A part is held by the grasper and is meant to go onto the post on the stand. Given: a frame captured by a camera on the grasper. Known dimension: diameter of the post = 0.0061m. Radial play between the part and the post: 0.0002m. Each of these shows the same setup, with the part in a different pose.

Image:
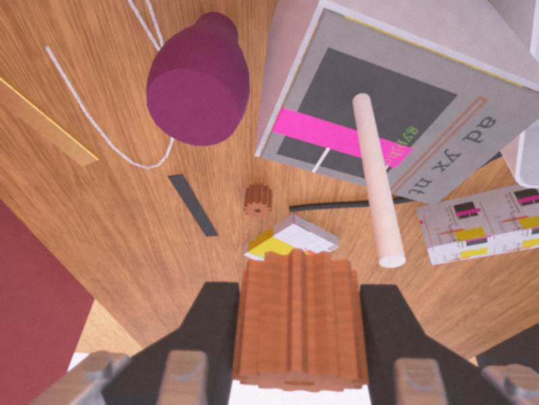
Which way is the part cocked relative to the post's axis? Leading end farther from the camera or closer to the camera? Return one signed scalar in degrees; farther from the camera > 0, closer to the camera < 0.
-2.7

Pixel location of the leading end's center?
(298, 274)

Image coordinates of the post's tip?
(392, 261)

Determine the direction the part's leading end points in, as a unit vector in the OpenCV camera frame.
[0.05, -0.81, 0.58]

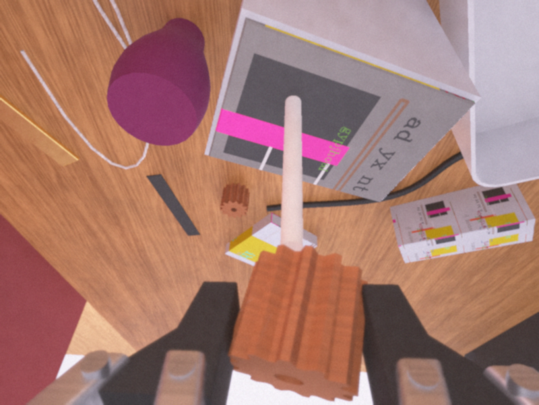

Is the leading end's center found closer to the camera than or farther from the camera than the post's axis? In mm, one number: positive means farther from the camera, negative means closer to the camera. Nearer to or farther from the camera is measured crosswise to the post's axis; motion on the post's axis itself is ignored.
-1.3

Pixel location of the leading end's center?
(309, 275)

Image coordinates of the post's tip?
(291, 247)

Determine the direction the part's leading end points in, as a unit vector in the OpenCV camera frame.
[0.25, -0.76, 0.60]

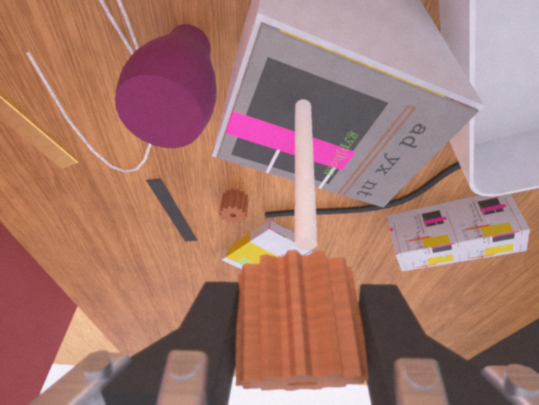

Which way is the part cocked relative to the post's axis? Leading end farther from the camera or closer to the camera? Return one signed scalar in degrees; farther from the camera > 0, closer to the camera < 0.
-6.6

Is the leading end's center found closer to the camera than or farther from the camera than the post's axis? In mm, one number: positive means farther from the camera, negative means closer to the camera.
-2.9

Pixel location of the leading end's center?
(294, 274)

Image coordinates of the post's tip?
(306, 244)

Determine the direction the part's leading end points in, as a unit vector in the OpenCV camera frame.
[-0.03, -0.83, 0.56]

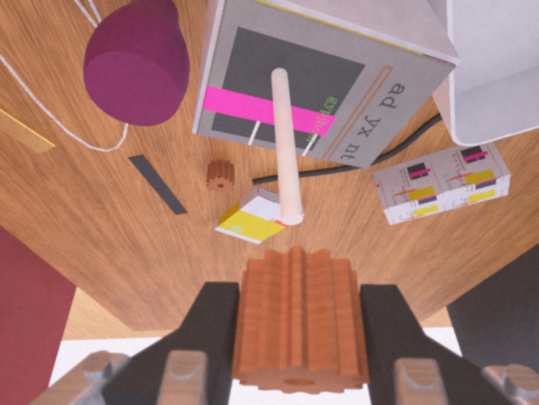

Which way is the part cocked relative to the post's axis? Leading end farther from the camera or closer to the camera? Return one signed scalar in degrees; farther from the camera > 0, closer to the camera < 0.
+4.8

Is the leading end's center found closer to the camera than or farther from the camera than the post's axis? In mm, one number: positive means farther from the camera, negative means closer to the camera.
-1.5

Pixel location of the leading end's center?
(298, 275)

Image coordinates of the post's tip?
(292, 219)

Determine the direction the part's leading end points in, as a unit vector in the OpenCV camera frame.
[0.05, -0.78, 0.62]

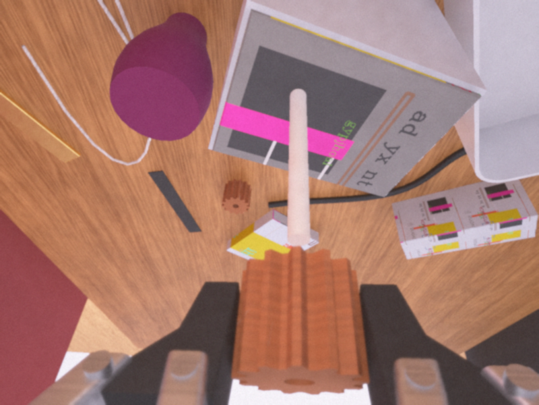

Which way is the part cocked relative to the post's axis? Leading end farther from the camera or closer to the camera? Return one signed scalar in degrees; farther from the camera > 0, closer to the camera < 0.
0.0

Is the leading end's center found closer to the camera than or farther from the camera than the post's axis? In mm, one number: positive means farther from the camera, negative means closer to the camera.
0.0

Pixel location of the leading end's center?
(298, 275)

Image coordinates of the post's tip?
(298, 240)

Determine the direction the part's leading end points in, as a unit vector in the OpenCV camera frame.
[0.05, -0.78, 0.62]

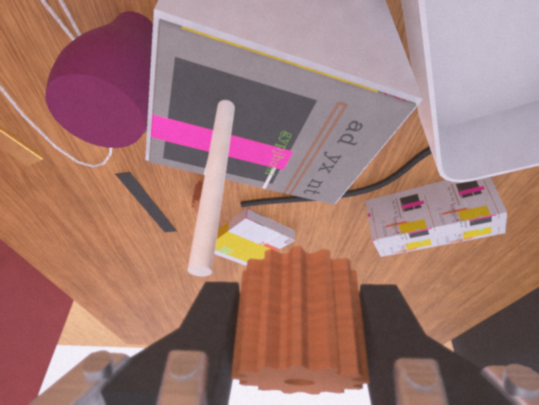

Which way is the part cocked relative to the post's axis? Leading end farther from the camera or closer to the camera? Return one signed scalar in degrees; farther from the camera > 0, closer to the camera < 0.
+1.6

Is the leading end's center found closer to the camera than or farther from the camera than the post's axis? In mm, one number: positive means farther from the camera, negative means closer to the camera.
-2.6

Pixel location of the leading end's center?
(298, 275)

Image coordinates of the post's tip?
(199, 271)

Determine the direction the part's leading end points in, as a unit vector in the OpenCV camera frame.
[0.05, -0.78, 0.62]

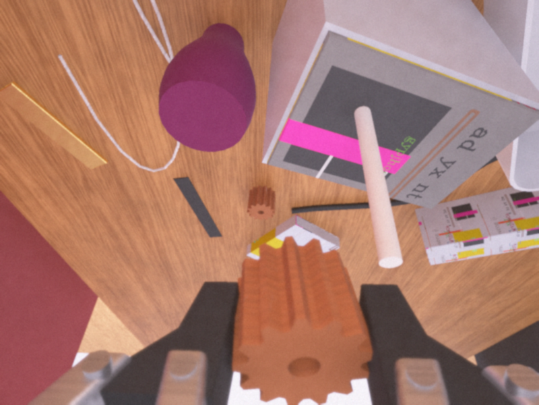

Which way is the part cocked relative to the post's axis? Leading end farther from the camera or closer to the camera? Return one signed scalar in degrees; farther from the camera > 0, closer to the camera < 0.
+19.7

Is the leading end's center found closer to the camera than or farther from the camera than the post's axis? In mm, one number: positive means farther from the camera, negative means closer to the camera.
-7.5

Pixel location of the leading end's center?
(292, 280)

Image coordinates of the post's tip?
(390, 262)

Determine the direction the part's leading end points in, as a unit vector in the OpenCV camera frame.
[-0.04, -0.51, 0.86]

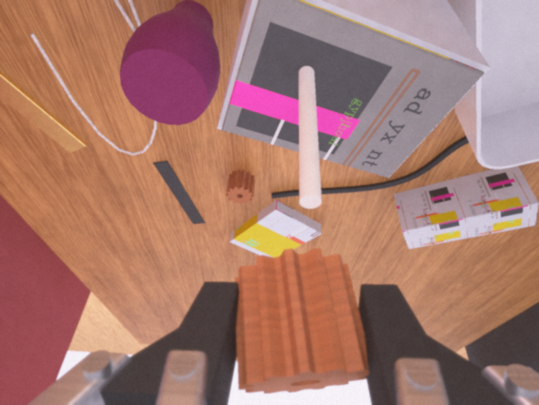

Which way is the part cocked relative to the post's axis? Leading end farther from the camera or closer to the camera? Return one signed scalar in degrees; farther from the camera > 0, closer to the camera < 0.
-3.4

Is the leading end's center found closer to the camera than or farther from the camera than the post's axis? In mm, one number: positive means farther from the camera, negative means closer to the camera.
+2.5

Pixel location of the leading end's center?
(291, 274)

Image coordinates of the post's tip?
(310, 201)

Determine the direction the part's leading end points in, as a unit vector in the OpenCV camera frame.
[-0.09, -0.81, 0.58]
